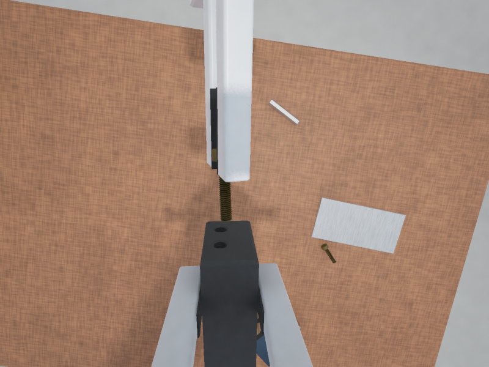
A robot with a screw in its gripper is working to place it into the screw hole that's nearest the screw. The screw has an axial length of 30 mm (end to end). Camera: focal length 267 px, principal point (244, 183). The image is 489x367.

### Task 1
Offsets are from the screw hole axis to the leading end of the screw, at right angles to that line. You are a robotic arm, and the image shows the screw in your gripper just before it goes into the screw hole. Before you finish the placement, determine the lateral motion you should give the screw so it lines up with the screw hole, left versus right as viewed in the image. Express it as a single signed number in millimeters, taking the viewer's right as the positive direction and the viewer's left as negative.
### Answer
-3 mm

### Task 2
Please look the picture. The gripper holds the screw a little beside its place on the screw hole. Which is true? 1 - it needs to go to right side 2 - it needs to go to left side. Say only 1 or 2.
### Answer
2

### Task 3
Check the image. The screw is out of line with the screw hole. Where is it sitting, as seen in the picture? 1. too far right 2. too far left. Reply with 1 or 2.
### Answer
1

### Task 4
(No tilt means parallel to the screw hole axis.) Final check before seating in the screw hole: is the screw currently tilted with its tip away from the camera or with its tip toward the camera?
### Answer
It is tilted with its tip 5.3° toward the camera.

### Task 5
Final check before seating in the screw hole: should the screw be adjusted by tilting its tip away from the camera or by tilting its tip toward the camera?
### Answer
It should be adjusted by tilting its tip 5.3° away from the camera.

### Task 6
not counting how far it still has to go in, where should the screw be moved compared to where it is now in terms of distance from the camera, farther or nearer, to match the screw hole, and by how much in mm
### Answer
nearer, 3 mm

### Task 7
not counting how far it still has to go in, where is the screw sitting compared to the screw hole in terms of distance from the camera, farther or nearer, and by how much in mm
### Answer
farther, 3 mm

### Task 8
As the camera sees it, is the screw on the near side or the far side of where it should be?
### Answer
the far side
